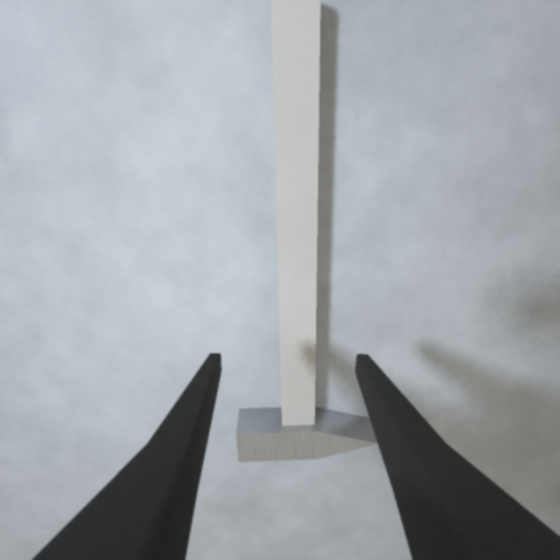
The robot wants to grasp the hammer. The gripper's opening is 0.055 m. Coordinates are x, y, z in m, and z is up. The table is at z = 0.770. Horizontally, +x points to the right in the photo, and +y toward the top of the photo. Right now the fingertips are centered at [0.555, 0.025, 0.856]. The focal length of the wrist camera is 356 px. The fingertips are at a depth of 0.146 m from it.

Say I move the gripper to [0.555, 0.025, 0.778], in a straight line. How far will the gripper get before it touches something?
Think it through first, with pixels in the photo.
Path of the gripper's tip: [288, 362] to [283, 290]
Height above the table: 0.086 m to 0.008 m
Nothing is in the way.
Answer: All the way

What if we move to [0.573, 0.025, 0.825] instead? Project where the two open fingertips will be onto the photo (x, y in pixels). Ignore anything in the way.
[267, 325] and [378, 326]

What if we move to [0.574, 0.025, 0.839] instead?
[269, 340] and [389, 340]
